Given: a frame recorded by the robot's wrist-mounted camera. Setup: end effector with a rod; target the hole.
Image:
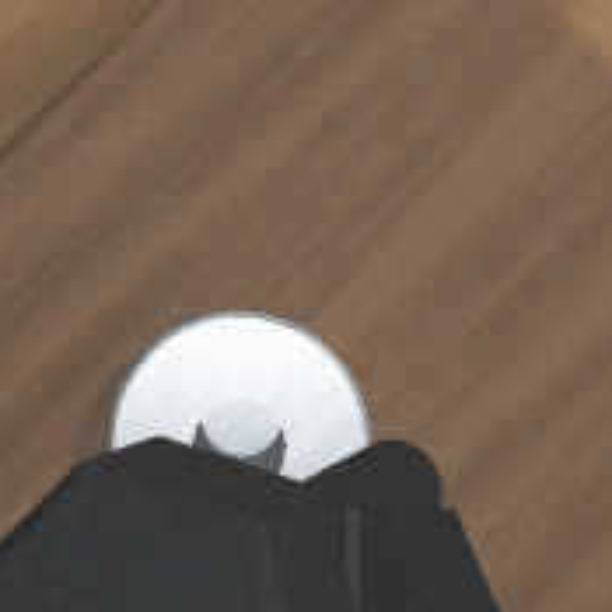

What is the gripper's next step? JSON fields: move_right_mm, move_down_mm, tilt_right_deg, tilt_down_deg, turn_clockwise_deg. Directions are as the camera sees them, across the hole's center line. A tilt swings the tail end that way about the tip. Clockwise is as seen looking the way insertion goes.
{"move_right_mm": -8.3, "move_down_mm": 0.2, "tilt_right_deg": 12, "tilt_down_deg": 1, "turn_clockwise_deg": 0}
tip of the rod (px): [393, 491]
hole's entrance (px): [239, 447]
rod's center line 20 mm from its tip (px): [322, 537]
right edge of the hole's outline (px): [285, 447]
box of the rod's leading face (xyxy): [344, 439, 442, 542]
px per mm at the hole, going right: 16.4
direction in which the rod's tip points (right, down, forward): [0.23, 0.18, 0.96]
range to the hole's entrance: 17.0 cm
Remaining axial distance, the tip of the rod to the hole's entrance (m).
Hard to tell when looking along the axis: about 0.0140 to 0.0320 m. A look from the side would settle it.
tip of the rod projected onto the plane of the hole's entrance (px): [375, 444]
